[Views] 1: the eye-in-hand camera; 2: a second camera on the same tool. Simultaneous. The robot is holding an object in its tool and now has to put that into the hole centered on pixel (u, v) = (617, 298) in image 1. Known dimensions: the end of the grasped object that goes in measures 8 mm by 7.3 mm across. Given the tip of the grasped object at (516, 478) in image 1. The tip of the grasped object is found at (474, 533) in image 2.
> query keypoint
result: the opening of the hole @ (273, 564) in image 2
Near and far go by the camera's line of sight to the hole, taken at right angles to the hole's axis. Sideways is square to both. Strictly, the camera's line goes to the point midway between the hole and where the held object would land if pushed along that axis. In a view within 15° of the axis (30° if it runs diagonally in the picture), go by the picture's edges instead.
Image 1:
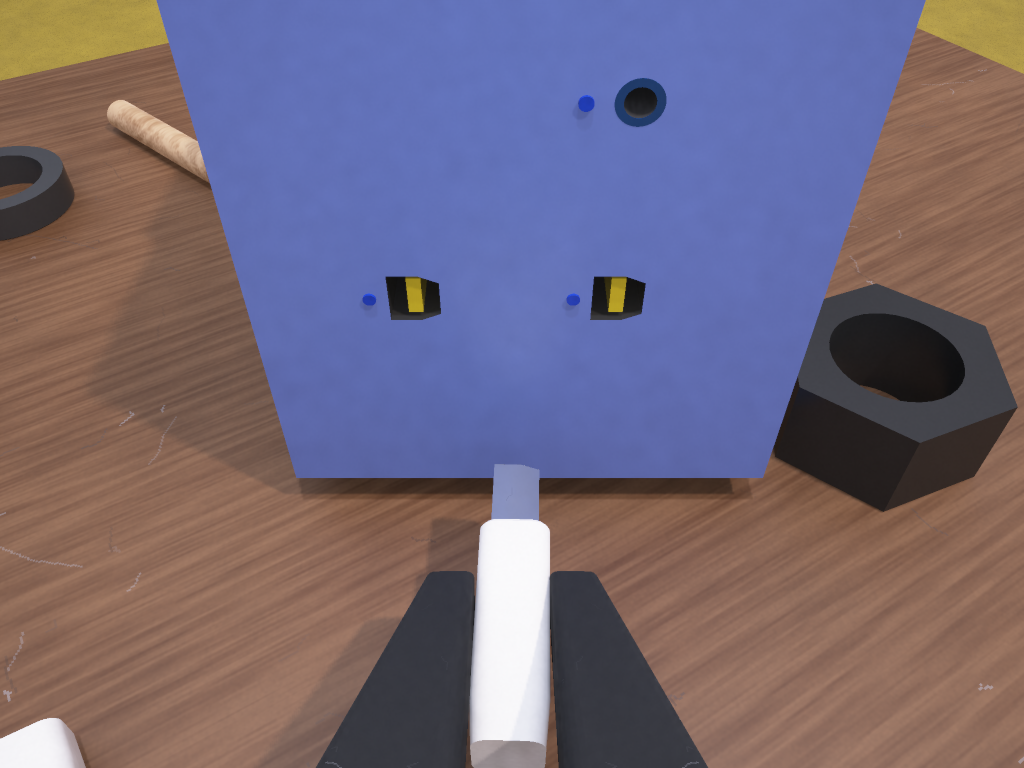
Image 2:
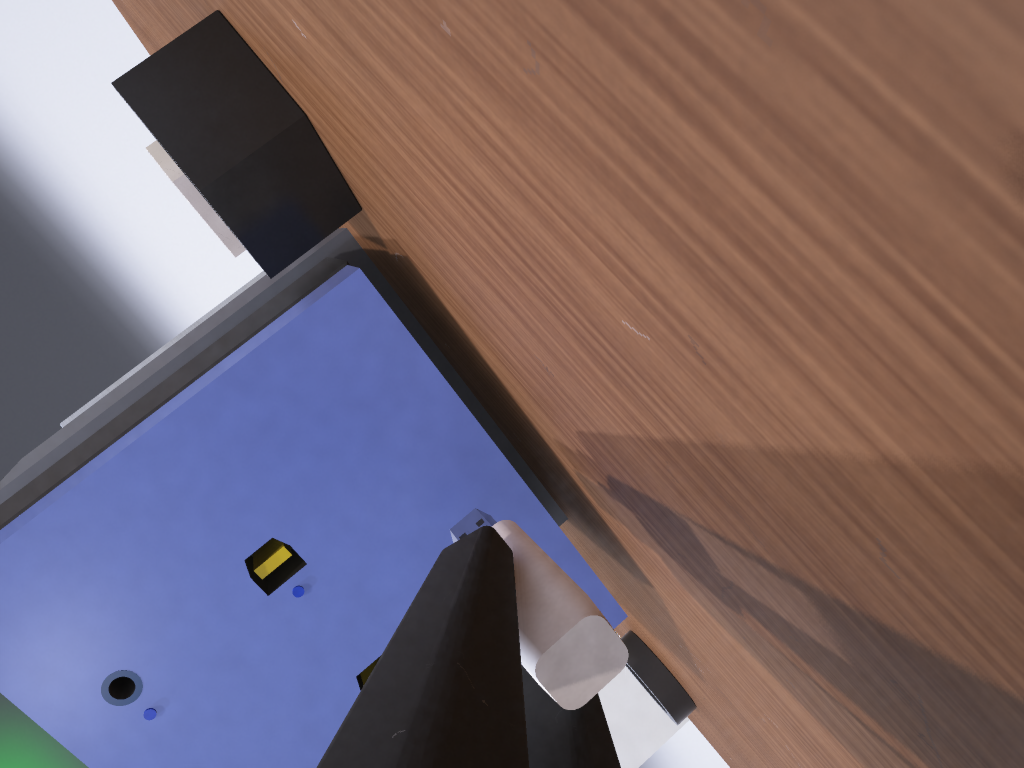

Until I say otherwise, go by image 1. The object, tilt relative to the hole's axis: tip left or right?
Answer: right
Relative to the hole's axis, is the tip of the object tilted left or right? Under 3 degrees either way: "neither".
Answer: neither
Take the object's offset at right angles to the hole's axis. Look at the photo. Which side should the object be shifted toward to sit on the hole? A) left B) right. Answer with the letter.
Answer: B
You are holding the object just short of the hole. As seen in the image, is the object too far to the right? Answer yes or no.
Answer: No
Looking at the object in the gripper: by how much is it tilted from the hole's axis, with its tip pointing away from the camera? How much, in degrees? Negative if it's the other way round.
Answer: 0
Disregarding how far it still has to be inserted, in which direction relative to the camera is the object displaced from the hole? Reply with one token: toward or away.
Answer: away
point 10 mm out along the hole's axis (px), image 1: (624, 344)
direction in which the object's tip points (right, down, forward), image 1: [0.03, -0.71, 0.70]
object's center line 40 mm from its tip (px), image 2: (566, 643)
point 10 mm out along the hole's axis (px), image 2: (276, 587)
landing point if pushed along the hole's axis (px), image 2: (458, 513)
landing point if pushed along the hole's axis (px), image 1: (516, 430)
